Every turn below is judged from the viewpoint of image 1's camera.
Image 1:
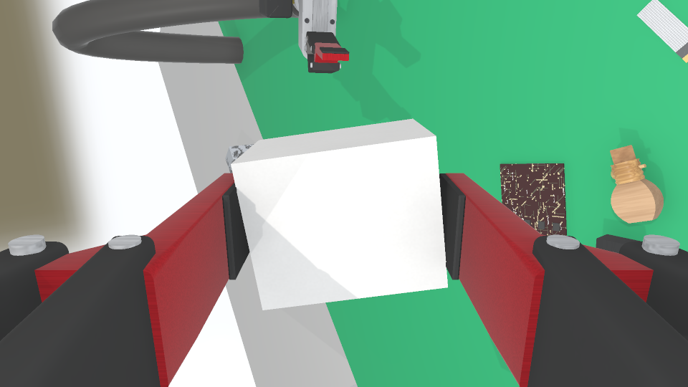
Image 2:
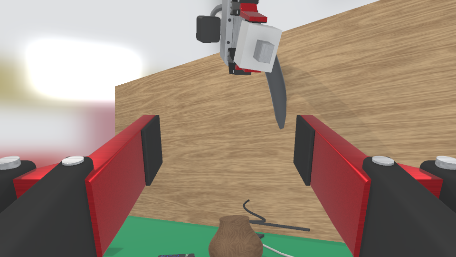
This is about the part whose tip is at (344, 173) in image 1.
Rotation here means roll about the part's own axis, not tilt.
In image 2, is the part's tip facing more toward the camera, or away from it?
toward

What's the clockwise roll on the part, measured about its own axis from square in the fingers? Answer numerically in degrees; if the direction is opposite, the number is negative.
-8
